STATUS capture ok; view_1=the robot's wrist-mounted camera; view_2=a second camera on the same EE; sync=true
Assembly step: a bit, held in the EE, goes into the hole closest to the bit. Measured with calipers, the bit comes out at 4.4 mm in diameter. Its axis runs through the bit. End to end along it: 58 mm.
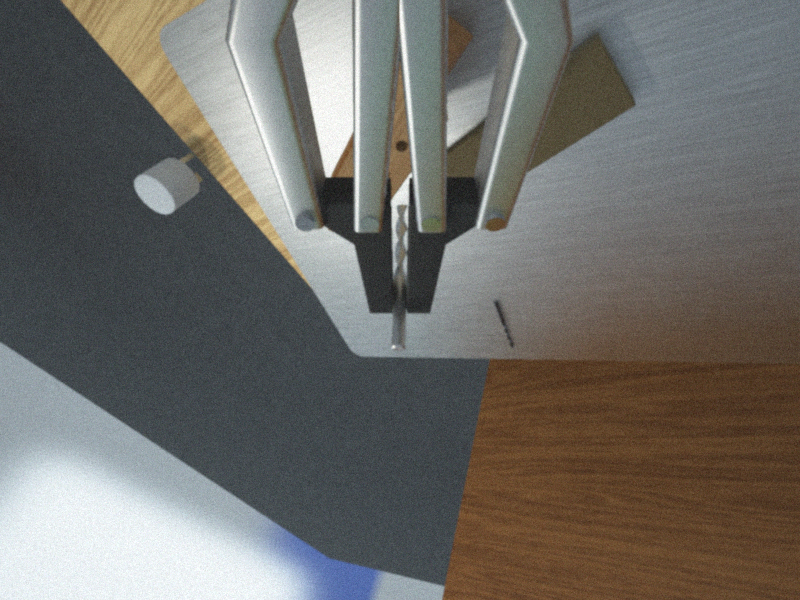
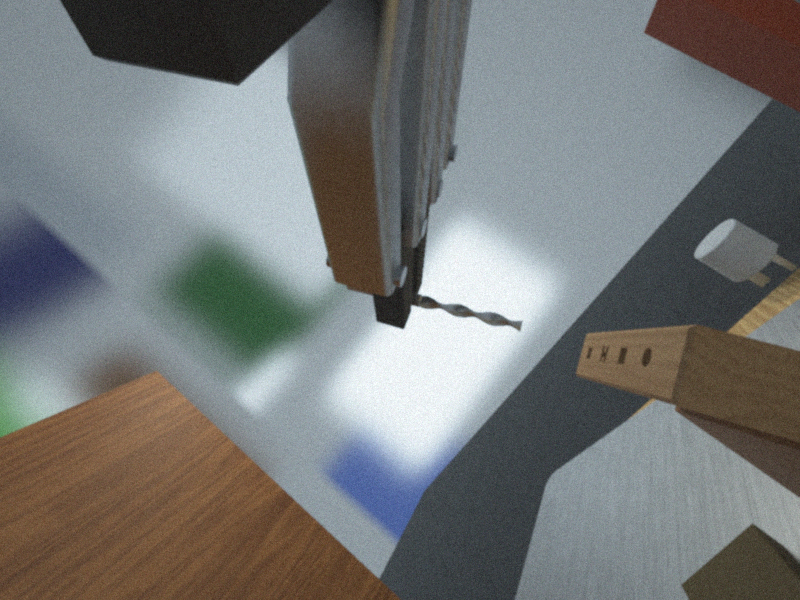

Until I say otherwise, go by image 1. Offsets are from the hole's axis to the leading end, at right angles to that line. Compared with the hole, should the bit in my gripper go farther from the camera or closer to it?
It should go closer to the camera.
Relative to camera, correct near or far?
Near
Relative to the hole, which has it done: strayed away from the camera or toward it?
away
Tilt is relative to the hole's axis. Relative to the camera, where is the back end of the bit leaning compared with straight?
Away from the camera
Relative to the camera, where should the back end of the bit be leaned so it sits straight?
Toward the camera
